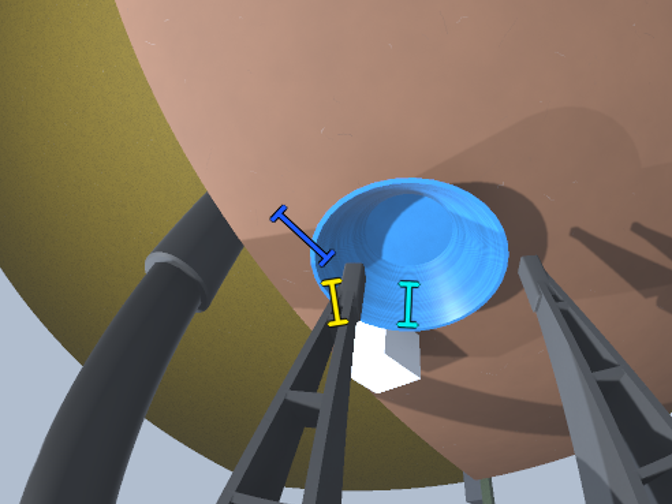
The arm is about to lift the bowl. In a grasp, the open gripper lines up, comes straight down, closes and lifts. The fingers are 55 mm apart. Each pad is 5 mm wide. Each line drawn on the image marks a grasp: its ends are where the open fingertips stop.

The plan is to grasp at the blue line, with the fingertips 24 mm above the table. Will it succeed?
No
